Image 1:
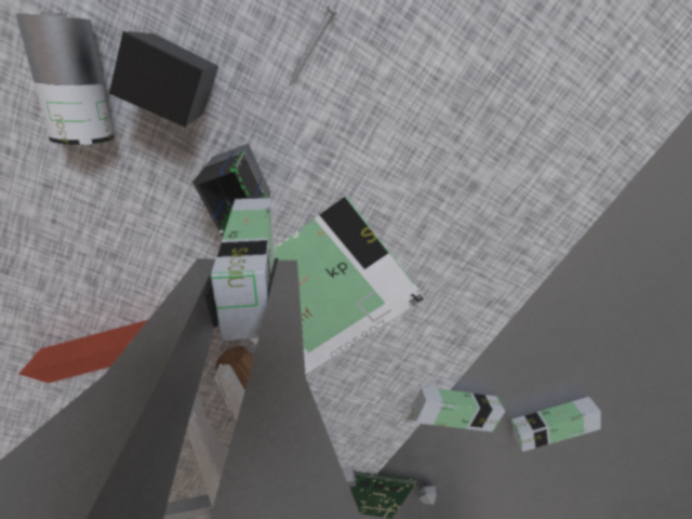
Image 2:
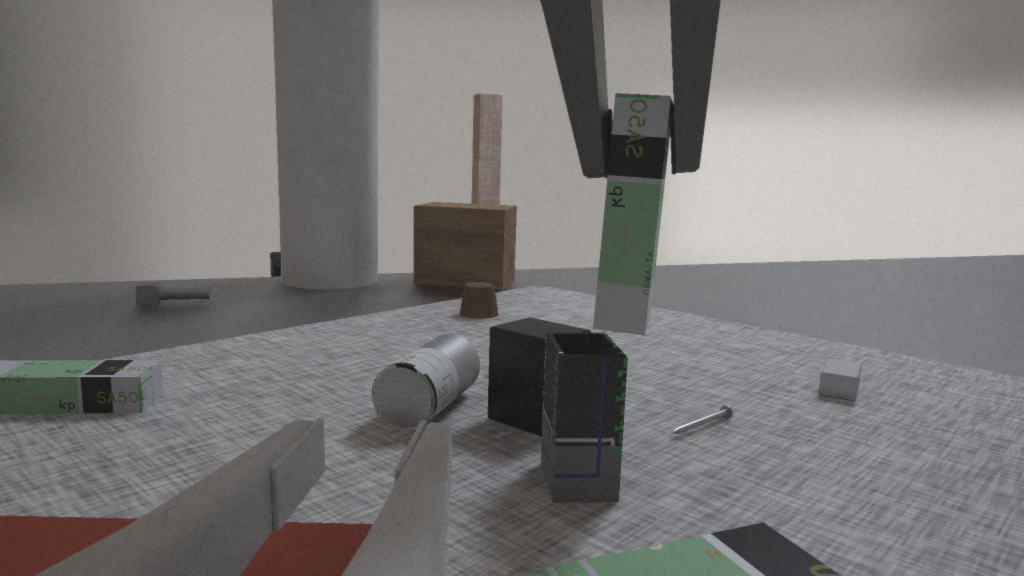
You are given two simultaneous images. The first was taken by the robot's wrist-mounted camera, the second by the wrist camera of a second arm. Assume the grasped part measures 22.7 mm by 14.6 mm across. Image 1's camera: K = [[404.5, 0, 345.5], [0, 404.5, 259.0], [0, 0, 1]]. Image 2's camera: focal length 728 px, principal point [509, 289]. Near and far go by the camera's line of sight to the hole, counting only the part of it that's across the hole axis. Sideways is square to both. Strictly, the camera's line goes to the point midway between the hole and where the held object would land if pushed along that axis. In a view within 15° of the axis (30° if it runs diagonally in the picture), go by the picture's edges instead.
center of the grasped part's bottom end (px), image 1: [255, 223]
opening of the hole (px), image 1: [229, 204]
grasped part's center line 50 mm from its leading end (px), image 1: [246, 281]
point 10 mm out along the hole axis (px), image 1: [225, 212]
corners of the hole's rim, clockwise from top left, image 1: [197, 184], [234, 171], [258, 222], [224, 234]
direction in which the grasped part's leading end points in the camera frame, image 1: [-0.14, -0.45, 0.88]
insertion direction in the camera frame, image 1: [-0.10, -0.47, 0.88]
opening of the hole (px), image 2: [584, 343]
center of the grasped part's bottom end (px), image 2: [622, 324]
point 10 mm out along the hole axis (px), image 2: [586, 312]
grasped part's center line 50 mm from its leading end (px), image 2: [640, 153]
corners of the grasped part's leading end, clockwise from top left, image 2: [602, 314], [649, 319], [644, 335], [592, 329]
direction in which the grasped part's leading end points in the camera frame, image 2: [-0.07, 0.98, 0.18]
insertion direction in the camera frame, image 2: [-0.03, 0.98, 0.19]
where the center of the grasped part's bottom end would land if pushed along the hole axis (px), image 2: [620, 352]
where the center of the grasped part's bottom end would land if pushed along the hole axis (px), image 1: [257, 216]
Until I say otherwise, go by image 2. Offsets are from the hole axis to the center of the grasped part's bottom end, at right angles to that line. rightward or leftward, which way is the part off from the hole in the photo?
rightward
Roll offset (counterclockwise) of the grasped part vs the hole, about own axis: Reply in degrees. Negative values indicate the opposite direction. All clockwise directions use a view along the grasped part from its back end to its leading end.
-19
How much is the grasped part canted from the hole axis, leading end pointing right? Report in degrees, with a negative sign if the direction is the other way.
-2
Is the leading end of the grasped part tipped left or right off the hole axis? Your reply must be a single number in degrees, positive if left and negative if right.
2
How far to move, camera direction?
7.5 mm away from the camera.
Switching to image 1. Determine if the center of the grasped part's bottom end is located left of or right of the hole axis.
right
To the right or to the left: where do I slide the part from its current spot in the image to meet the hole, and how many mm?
To the left, 13.4 mm
